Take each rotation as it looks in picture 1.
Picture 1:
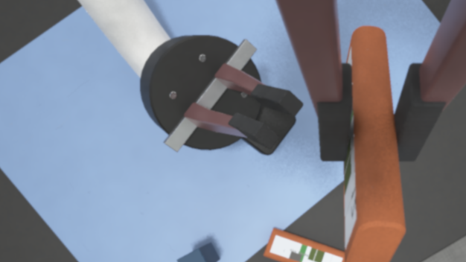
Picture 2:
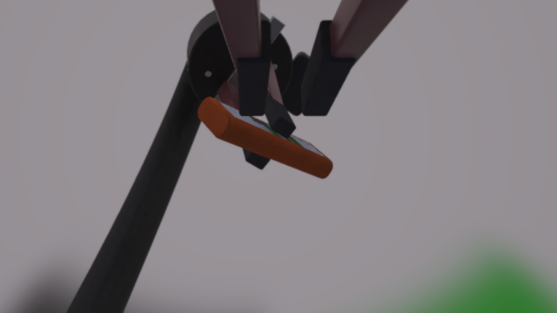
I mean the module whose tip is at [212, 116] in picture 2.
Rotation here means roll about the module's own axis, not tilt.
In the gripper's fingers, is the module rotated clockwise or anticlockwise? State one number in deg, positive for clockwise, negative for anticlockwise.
8
